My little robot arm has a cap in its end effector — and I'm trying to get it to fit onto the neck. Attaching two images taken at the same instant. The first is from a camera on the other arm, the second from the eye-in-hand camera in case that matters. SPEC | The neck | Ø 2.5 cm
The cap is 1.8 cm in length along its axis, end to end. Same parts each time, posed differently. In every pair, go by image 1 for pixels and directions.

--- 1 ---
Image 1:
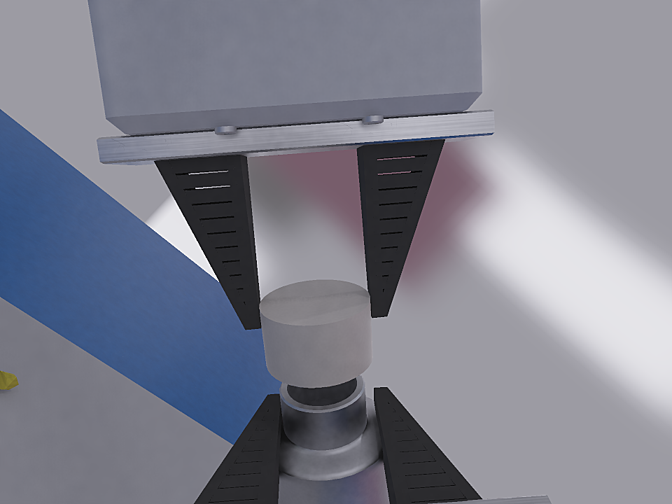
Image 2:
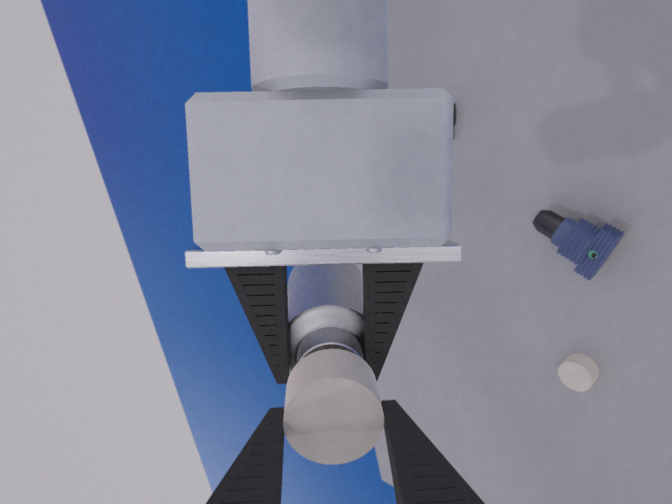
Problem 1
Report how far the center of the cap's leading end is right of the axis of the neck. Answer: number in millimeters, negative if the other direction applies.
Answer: 0.0

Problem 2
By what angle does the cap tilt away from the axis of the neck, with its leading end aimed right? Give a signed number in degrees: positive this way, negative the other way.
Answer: 0.0

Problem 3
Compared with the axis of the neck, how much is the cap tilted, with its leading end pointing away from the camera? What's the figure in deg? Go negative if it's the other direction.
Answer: 0.0

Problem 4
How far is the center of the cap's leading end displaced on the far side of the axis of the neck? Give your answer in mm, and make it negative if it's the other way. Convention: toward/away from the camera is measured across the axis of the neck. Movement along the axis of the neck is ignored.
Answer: 0.0

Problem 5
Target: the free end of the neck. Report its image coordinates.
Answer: (322, 384)

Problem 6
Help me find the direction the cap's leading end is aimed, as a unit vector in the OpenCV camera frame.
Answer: [0.06, 0.95, 0.31]

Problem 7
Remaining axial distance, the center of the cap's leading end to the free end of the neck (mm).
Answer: 8.8 mm

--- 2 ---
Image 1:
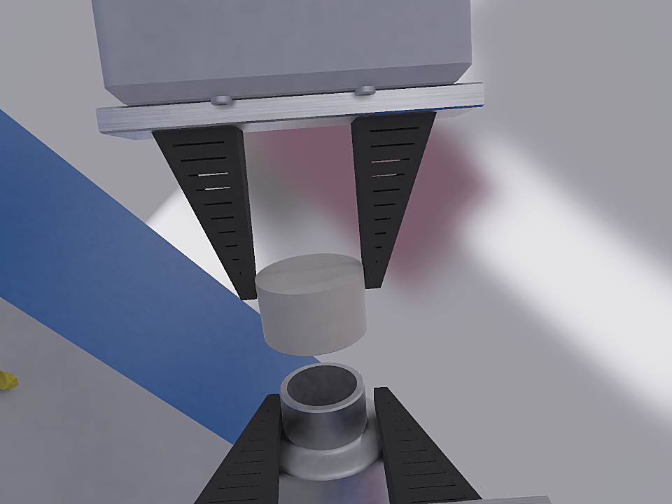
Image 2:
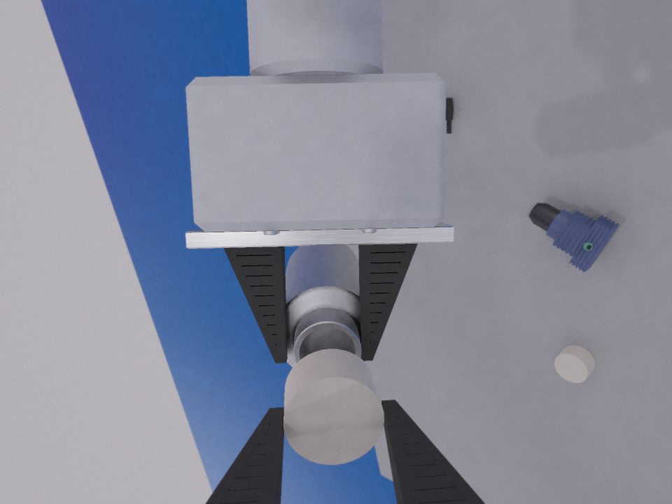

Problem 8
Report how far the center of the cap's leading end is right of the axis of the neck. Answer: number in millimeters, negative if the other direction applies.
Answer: -0.3

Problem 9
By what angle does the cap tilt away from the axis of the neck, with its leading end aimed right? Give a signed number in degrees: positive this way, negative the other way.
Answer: 2.1

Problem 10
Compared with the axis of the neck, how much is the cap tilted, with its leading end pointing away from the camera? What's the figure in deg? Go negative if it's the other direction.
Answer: 0.5

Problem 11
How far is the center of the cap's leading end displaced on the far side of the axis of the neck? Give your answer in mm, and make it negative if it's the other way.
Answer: 5.1

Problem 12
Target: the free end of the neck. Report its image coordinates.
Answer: (322, 384)

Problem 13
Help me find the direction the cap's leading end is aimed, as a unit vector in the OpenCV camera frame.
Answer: [0.10, 0.94, 0.32]

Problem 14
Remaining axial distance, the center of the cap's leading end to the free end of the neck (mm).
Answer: 15.4 mm
